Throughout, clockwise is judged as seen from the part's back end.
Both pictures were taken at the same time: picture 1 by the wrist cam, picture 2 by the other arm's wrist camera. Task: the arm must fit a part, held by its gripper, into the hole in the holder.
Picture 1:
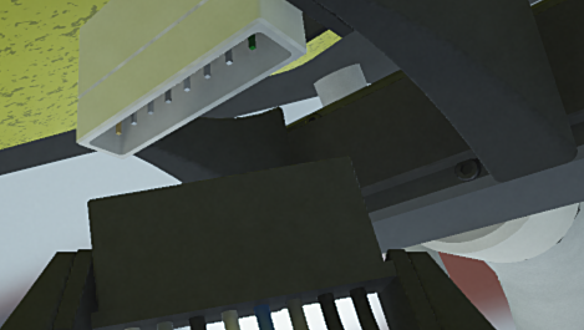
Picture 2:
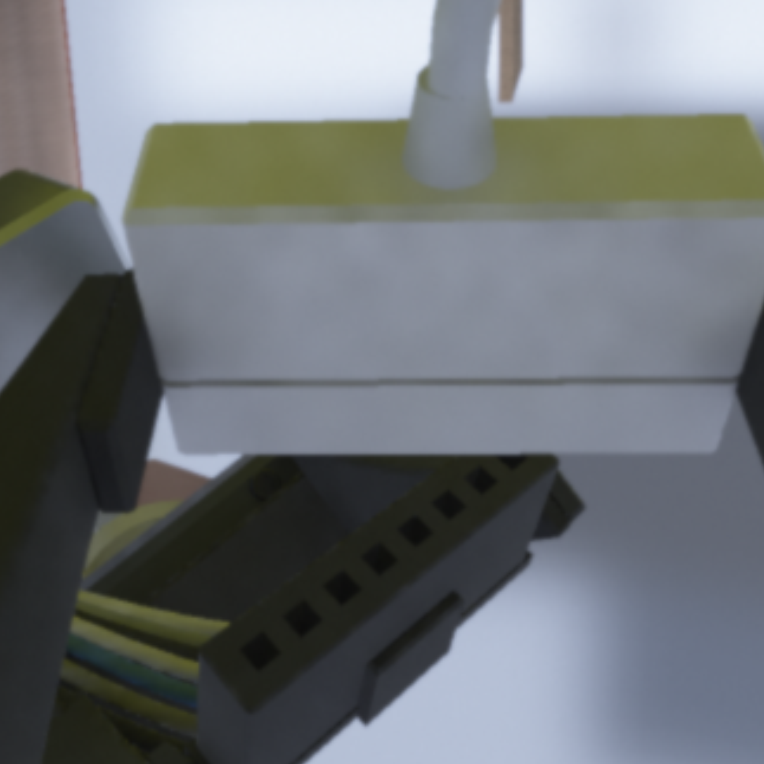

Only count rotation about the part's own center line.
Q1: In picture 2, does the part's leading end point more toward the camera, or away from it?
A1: toward
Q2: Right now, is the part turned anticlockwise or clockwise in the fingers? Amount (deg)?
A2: 0.6° anticlockwise
